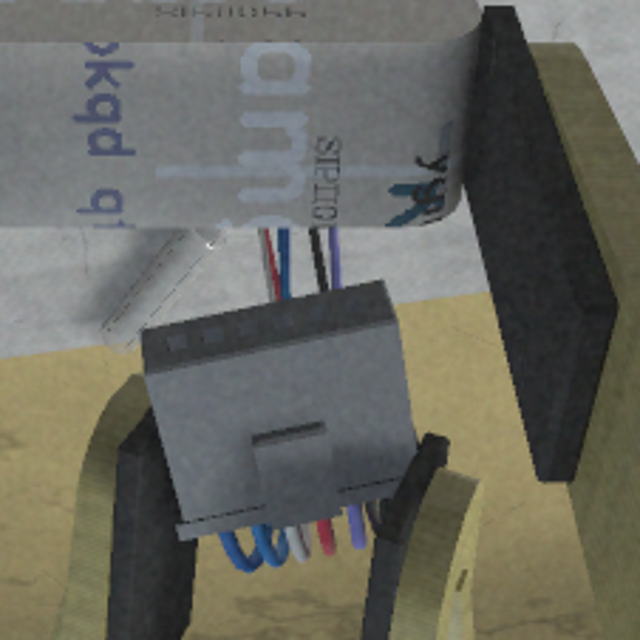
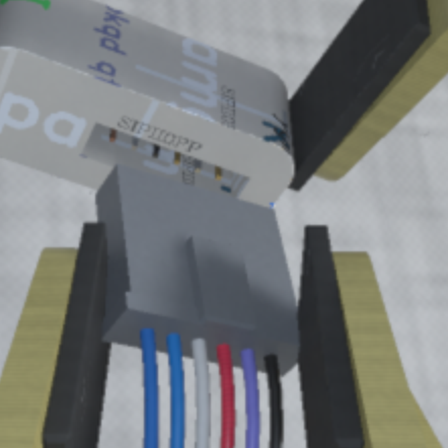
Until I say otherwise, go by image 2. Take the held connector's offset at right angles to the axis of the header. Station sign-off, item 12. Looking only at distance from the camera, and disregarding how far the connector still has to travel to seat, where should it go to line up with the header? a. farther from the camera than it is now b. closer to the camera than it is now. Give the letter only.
a
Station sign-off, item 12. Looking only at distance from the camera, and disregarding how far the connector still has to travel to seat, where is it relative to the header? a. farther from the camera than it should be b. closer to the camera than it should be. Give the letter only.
b
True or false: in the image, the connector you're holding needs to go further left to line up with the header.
True
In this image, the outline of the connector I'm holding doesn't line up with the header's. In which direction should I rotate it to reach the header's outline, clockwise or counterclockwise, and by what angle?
Counterclockwise, 5°.
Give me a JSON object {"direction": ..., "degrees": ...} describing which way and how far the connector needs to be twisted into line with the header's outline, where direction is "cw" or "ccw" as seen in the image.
{"direction": "ccw", "degrees": 5}
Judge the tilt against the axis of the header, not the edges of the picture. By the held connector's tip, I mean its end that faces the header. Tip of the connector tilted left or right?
Left
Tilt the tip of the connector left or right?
Right
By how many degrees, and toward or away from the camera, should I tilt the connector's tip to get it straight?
6 degrees, away from the camera.
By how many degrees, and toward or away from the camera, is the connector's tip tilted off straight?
6 degrees, toward the camera.
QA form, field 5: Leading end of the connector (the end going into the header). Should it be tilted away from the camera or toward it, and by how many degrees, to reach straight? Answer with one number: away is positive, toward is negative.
6°
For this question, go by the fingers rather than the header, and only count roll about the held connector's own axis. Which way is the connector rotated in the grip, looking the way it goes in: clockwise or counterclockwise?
clockwise
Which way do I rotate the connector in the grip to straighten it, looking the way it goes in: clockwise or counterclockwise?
counterclockwise
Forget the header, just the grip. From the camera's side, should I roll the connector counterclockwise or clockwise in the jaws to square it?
counterclockwise
